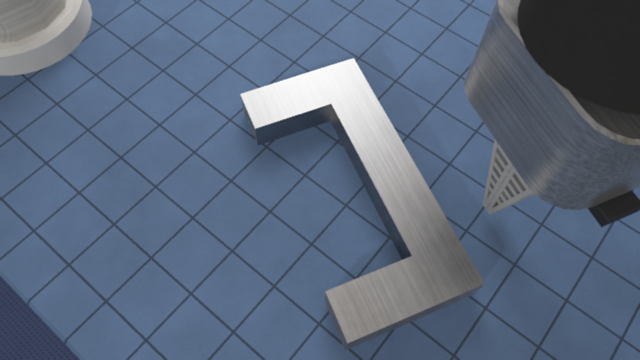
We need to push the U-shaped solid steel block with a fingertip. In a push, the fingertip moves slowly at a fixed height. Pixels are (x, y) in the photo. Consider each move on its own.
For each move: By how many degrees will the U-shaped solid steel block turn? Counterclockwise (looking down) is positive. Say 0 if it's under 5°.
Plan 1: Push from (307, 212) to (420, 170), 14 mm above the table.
9
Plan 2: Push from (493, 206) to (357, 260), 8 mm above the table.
-30
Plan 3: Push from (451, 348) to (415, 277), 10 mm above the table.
0
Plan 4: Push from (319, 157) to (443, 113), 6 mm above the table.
-38
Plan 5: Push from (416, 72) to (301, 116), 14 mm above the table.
25
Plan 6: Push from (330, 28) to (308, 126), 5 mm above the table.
9
